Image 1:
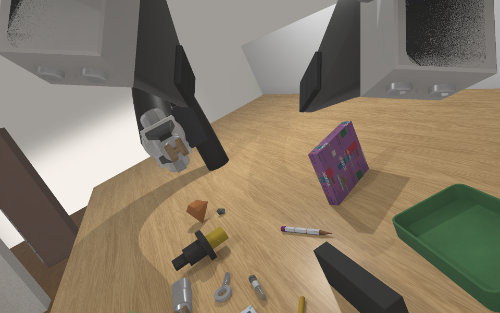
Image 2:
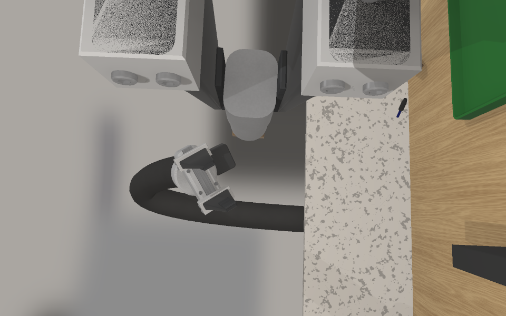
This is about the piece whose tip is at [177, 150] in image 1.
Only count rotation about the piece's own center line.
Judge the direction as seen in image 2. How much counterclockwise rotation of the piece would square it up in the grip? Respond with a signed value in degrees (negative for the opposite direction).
1.5
